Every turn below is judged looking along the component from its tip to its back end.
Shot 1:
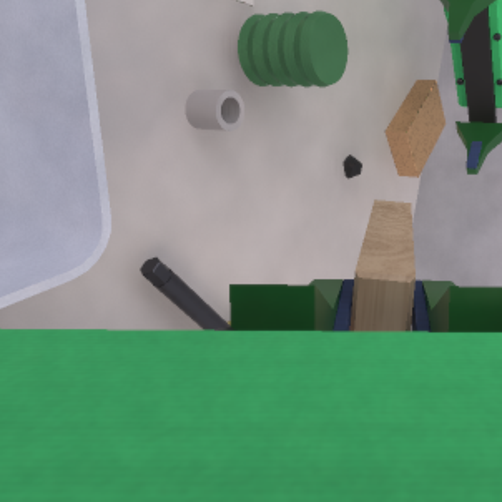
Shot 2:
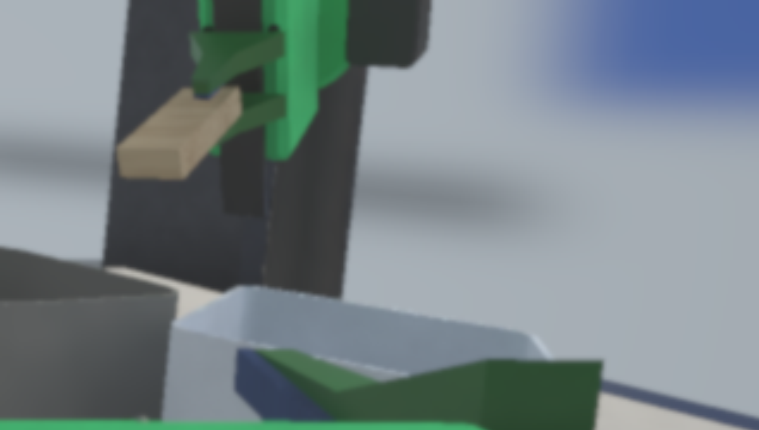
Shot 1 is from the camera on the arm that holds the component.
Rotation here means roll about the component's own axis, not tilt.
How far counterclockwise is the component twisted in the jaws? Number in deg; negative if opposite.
4
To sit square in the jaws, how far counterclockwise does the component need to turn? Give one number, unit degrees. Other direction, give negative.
-4
